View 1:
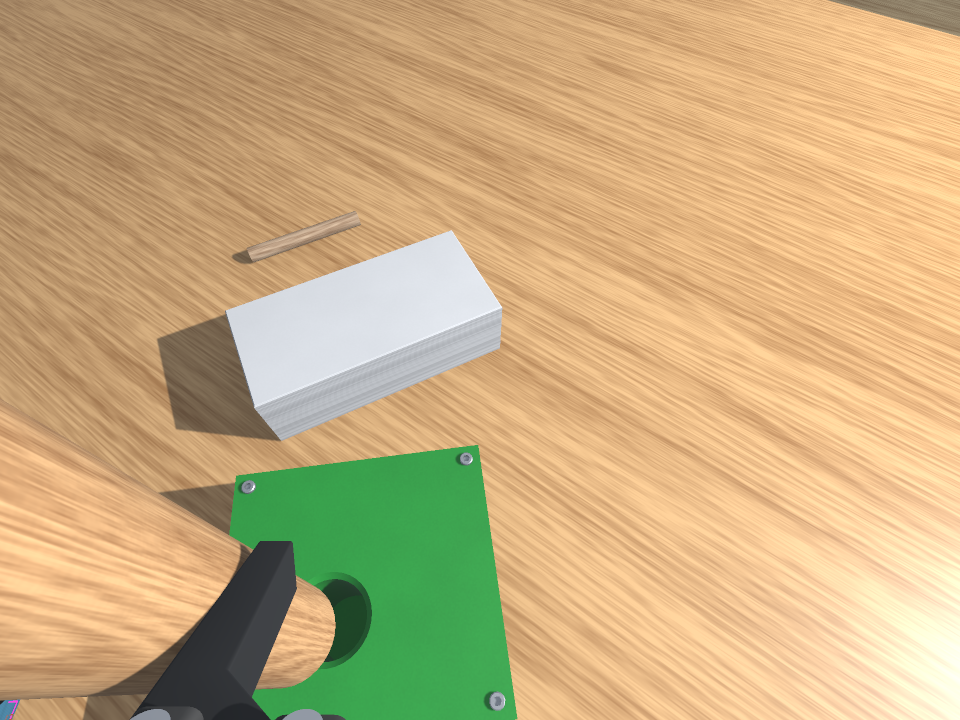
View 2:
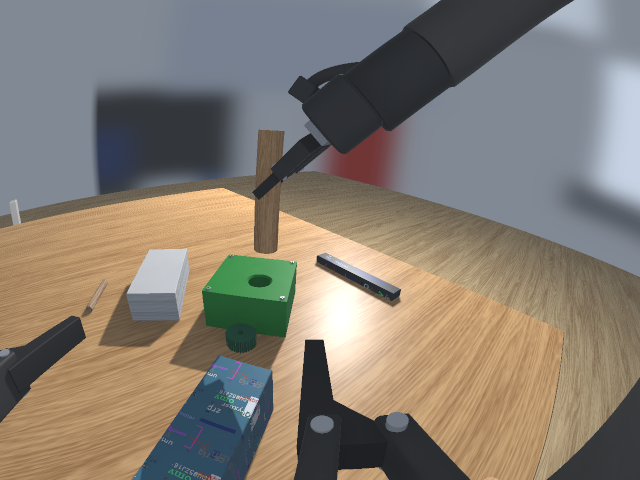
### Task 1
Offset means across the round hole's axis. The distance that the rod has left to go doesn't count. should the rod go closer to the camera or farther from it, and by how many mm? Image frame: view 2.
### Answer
farther from the camera, 2 mm
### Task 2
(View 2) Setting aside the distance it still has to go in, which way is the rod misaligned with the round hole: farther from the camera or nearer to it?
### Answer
Nearer
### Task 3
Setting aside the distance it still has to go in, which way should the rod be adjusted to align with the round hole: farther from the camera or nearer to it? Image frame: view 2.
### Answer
Farther
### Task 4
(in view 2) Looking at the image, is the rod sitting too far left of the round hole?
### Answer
No
